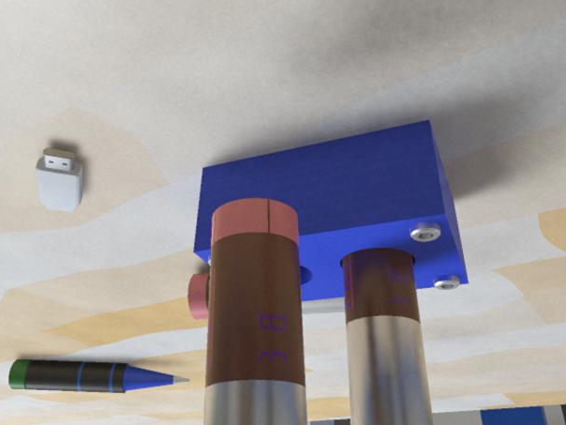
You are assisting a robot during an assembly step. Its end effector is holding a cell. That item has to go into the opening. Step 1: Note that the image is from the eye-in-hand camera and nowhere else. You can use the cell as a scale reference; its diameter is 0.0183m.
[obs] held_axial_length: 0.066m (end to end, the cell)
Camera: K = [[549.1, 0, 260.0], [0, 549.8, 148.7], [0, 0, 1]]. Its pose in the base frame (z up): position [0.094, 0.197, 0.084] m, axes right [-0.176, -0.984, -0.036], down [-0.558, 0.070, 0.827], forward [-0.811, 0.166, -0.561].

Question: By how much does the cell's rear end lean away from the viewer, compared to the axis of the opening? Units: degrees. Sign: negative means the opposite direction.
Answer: 1
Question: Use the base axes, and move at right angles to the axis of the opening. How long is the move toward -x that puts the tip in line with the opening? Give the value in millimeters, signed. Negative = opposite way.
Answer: 43
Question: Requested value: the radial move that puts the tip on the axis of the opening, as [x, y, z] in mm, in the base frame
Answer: [-42.8, 1.5, 0.0]
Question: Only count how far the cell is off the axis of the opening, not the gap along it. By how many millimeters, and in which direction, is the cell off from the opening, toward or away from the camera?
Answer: 42 mm toward the camera
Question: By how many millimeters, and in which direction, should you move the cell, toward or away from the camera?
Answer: 42 mm away from the camera
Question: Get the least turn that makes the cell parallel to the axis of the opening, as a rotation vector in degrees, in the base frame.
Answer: [-2, 1, 0]
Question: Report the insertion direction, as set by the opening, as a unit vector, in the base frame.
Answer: [0.00, 0.00, -1.00]
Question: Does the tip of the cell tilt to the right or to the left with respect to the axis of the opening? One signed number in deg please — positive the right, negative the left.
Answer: -2
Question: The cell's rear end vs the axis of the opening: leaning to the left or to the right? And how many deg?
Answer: Right, 2°
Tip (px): (255, 216)
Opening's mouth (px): (278, 275)
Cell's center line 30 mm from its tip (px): (255, 362)
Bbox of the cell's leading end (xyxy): [212, 196, 297, 234]
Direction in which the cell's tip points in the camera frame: [-0.01, -0.84, 0.55]
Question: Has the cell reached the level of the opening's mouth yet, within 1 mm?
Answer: No
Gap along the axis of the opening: 3 mm
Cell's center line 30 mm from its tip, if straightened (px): (248, 362)
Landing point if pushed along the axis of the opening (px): (255, 202)
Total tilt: 3°
